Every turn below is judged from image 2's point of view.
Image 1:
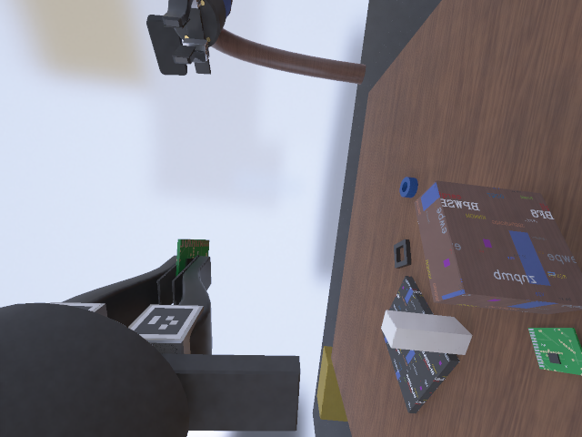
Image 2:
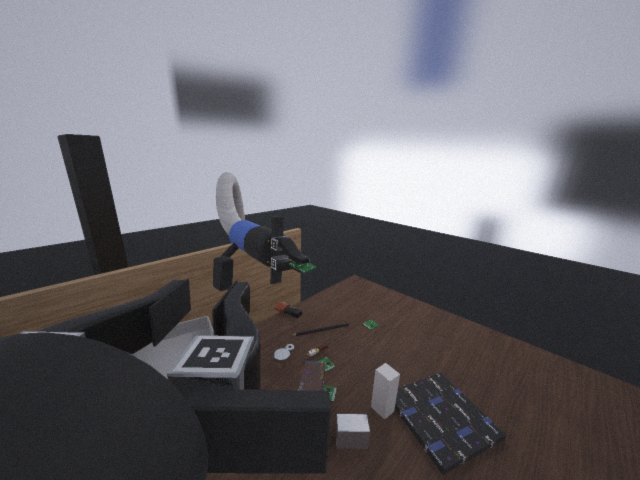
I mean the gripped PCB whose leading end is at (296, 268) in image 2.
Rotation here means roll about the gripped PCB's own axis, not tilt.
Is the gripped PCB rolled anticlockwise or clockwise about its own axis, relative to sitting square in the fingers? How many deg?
Clockwise, 13 degrees

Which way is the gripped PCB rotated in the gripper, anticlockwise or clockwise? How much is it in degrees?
Clockwise, 13 degrees
